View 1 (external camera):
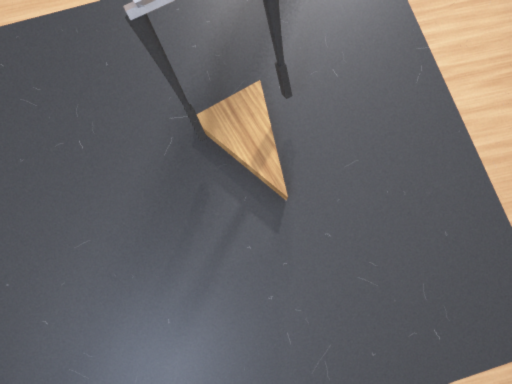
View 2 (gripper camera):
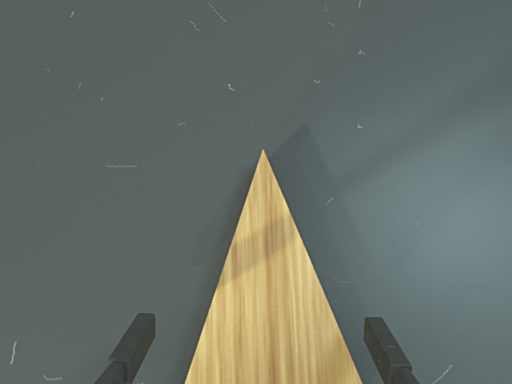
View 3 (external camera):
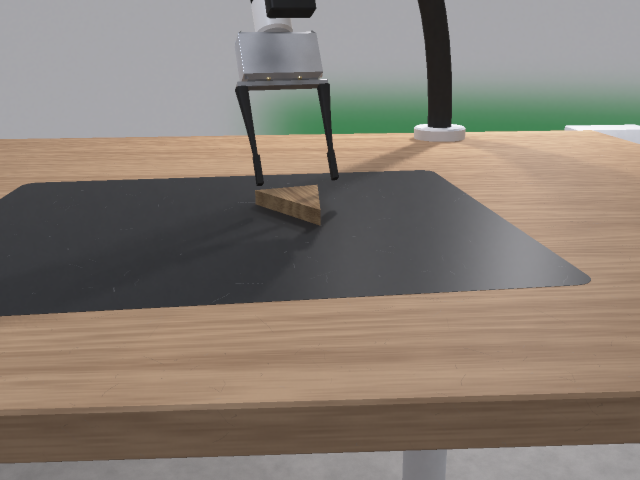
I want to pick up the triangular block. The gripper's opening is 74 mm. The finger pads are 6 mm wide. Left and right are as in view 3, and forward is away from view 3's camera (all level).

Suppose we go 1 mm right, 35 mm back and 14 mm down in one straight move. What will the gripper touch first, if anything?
Nothing
